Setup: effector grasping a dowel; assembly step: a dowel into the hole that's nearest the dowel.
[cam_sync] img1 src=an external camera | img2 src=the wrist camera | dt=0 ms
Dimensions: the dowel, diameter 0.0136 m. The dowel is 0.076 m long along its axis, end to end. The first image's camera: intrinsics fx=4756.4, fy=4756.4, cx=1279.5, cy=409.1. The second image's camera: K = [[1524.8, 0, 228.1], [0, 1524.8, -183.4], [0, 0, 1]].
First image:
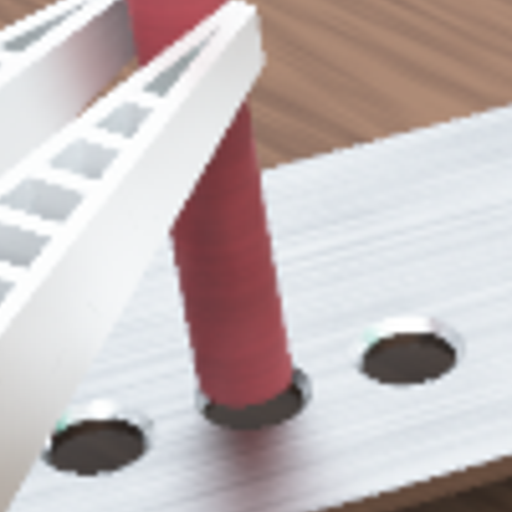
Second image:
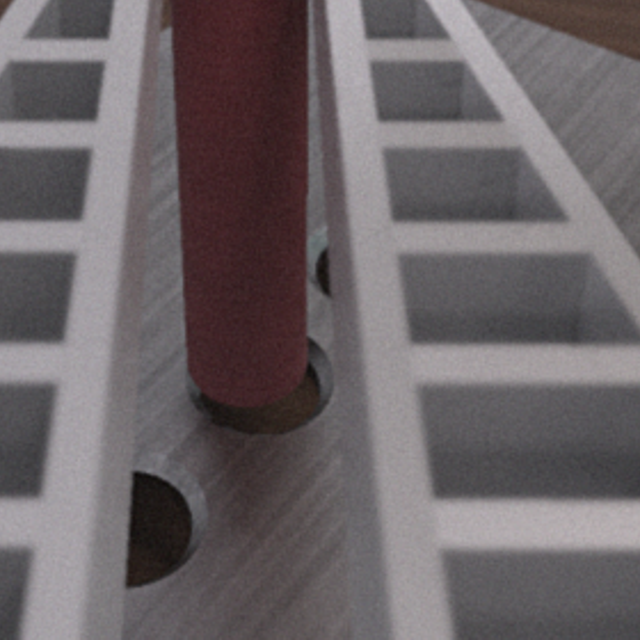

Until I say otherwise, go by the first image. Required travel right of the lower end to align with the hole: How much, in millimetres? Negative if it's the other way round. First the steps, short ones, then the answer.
Lower end at [245, 376], hole at [253, 394]
Gap along the axis ≈ 2.3 mm
Pushed straight in, it lands at [246, 389]
Its miss has a component of 6.2 px left
Scale that way ≈ 7.16 px/mm
Offset = 6.2 / 7.16 = 0.9 mm
Answer: 0.9
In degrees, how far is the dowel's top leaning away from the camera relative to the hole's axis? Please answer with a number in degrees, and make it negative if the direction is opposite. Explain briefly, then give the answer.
If it were straight, the dowel would be seen about 54° from end-on
It's seen about 52° from end-on
Its top leans 54 - 52 = 2° toward the camera, so its lower end points away from the camera
Answer: -2
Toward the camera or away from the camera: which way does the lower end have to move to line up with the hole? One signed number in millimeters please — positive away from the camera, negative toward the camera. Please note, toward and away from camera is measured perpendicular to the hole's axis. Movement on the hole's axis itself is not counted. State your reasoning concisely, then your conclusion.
The first image: lower end at [245, 376], hole at [253, 394]
The second image: lower end at [246, 357], hole at [259, 376]
Let g be the gap along the axis, d the offset away from the first image's camera, and s the offset to the right in the first image
s ≈ -0.9 mm
In the first image it looks 2.6 mm out along the axis: 0.8 g + 0.6 d = 2.6
In the second image it looks -1.5 mm across the axis (right is positive): -0.63 d + 0.77 s = -1.5
Solving: g = 2.3 mm, d = 1.3 mm
Answer: -1.3
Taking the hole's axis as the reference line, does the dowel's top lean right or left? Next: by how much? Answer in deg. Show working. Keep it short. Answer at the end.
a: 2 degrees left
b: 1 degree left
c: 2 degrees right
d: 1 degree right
Lower end at [245, 376]
50 mm back along its center line: [194, 89]
If it were straight, that would be at [207, 83]
The difference has a component of 13.9 px left
At about 7.52 px/mm, that's 13.9 / 7.52 = 1.8 mm
Its top leans asin(1.8 / 50) = 2° that way, so its lower end points right
Answer: a
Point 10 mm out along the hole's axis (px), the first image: [246, 337]
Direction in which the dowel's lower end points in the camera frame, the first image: [0.00, 0.78, 0.63]
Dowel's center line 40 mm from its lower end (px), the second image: [240, 71]
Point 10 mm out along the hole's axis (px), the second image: [260, 309]
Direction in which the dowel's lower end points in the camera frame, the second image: [0.02, 0.88, 0.47]
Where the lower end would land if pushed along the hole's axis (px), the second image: [246, 373]
